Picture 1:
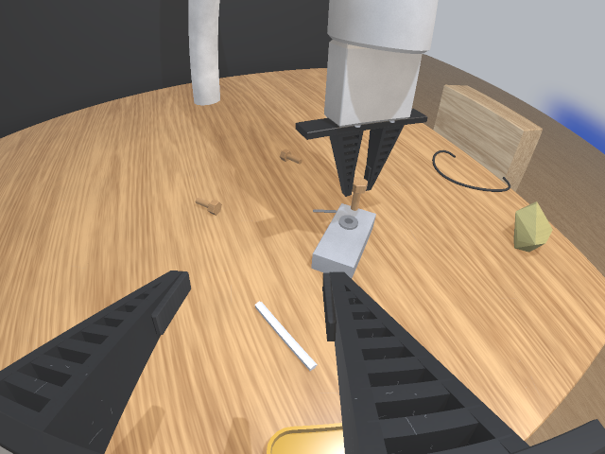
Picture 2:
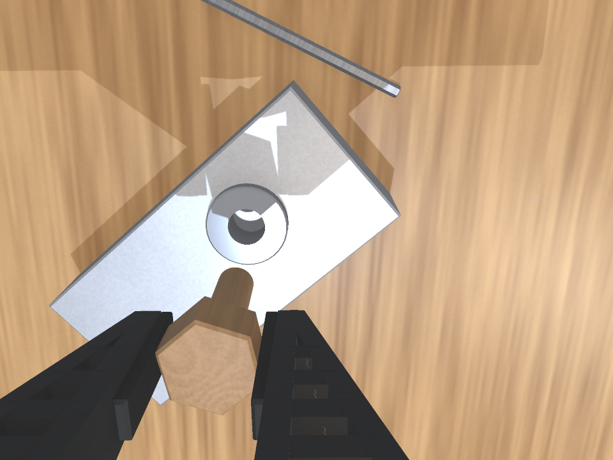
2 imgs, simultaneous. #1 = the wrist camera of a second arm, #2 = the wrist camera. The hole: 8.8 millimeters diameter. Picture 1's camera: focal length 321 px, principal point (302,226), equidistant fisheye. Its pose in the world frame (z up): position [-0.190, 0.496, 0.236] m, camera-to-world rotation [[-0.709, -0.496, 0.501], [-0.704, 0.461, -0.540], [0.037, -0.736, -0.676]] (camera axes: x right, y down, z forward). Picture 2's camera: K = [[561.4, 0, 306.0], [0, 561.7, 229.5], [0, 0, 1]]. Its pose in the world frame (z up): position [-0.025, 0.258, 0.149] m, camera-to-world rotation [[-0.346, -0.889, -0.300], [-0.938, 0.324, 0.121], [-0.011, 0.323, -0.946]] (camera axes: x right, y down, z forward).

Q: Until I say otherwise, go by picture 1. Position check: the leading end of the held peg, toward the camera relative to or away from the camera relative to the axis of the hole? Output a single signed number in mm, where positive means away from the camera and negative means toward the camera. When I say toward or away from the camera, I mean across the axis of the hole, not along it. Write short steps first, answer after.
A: Picture 1: tip at (354,208), hole at (348,220)
Picture 2: tip at (235,283), hole at (246,227)
Let g be the gap along the axis, d the offset away from picture 1's camera, and s the offset to the right in picture 1
s ≈ 3.2 mm
In picture 1 it looks 12.8 mm out along the axis: 0.76 g + 0.65 d = 12.8
In picture 2 it looks 11.5 mm out along the axis: 0.34 g - 0.9 d + 0.29 s = 11.5
Solving: g = 20.3 mm, d = -4.1 mm
Answer: -4.1
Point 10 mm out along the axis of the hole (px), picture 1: (350,213)
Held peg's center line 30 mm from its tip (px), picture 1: (358,182)
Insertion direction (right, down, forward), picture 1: [-0.04, 0.74, 0.68]
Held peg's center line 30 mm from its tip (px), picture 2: (210,365)
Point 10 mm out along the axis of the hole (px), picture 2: (241,241)
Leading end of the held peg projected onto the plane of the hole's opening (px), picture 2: (247,248)
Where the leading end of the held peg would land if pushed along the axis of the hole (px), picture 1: (351,224)
